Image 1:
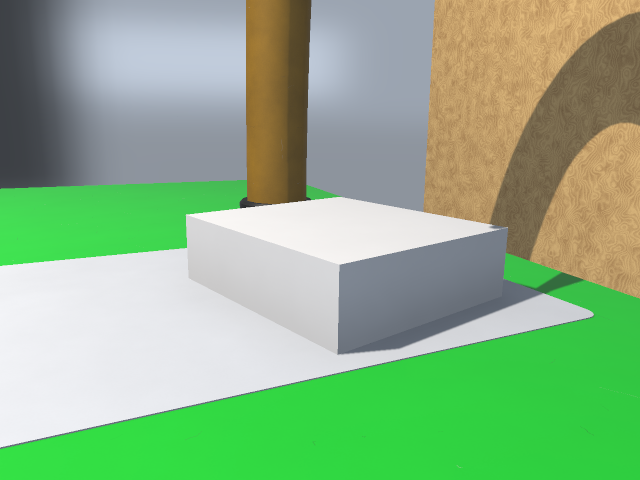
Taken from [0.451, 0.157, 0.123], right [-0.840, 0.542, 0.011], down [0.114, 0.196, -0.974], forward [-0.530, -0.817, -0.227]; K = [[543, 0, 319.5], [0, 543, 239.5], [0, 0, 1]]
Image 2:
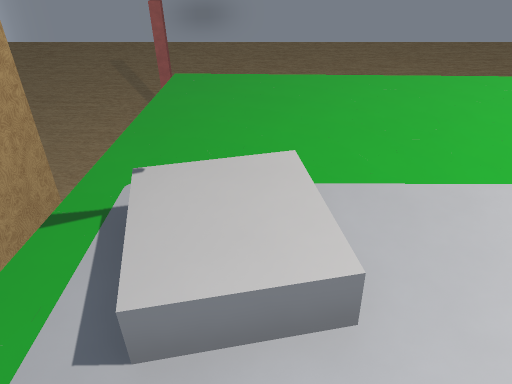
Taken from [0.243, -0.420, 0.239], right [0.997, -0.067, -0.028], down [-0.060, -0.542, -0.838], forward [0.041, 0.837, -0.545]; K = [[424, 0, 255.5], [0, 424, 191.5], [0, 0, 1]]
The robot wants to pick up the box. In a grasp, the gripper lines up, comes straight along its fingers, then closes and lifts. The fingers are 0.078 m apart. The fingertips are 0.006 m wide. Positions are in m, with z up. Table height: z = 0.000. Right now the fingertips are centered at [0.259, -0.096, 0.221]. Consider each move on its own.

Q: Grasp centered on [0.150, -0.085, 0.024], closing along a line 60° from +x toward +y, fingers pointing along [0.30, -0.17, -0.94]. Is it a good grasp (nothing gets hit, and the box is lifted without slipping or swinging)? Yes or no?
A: No

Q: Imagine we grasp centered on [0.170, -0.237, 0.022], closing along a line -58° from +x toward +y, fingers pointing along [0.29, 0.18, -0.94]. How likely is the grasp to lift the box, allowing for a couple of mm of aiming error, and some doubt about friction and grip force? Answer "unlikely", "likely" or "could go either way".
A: unlikely
